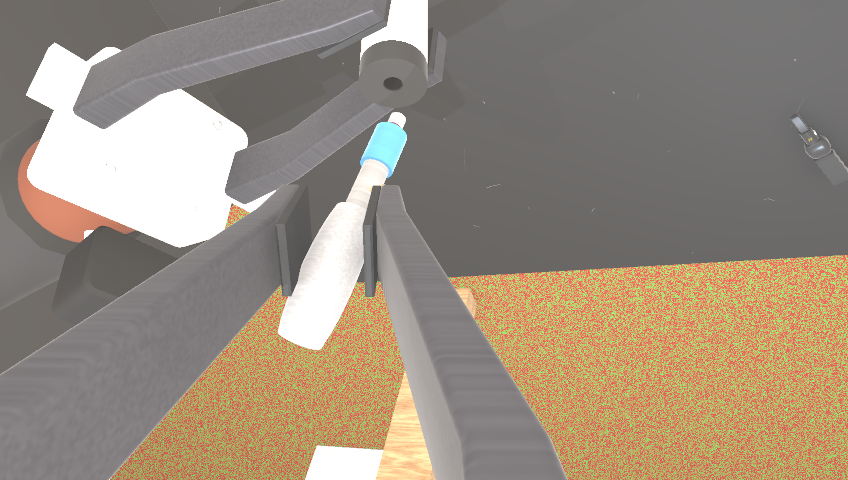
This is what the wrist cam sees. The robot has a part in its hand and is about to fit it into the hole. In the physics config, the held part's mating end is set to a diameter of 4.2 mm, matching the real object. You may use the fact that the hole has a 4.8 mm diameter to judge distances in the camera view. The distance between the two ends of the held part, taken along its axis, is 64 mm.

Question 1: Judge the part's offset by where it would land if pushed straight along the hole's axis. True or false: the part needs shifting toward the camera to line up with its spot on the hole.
True

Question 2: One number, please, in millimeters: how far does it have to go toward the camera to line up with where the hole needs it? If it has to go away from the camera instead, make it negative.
+1.9 mm

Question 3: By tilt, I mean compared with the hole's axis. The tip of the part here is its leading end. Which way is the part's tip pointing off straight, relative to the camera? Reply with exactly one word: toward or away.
toward

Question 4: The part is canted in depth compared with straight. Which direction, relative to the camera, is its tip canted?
Toward the camera

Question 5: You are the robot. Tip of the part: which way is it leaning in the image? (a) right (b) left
a

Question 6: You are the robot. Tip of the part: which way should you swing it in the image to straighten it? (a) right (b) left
b
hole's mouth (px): (393, 84)
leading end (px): (398, 117)
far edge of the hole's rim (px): (392, 90)
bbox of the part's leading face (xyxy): [391, 111, 406, 122]
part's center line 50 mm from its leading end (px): (324, 282)
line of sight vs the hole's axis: 46°
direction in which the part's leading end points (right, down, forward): [0.31, -0.84, 0.44]
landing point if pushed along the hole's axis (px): (399, 89)
